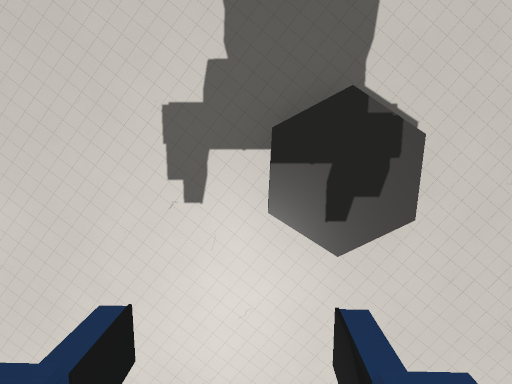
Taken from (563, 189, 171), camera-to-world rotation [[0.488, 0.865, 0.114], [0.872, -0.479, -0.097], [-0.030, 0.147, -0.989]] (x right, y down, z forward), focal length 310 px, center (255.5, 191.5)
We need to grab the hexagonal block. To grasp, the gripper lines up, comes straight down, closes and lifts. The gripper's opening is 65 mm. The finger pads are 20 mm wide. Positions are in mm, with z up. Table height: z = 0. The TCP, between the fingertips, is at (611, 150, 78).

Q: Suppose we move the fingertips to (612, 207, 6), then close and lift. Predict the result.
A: A finger hits the hexagonal block on the way in.

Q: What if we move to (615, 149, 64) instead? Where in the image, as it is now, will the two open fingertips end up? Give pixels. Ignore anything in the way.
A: (153, 319) and (327, 322)

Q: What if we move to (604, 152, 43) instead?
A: (163, 269) and (312, 270)

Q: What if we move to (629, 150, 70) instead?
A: (170, 361) and (352, 365)

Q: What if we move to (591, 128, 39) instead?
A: (105, 266) and (249, 268)
